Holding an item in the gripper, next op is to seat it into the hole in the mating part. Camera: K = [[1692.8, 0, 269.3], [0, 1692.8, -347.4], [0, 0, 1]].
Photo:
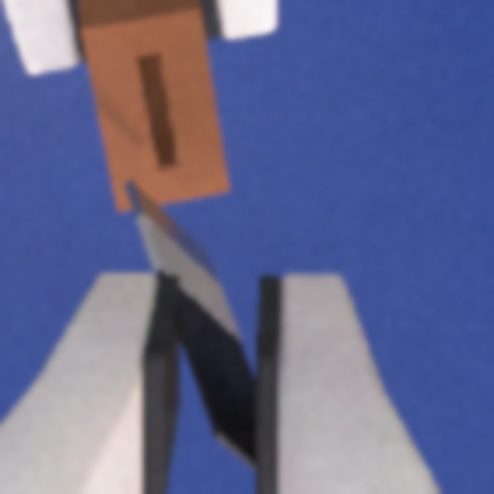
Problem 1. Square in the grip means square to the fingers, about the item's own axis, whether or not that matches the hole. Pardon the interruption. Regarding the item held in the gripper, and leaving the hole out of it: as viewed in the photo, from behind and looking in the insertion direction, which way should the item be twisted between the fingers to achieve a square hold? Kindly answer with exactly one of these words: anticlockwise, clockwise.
clockwise

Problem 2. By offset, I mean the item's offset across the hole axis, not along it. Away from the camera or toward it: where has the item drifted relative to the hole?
Away from it

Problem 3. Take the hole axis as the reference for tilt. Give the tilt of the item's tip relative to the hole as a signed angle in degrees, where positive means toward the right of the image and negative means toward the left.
-10°

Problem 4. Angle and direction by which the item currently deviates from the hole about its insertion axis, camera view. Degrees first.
26° counterclockwise

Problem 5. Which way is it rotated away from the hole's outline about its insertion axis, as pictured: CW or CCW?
CCW
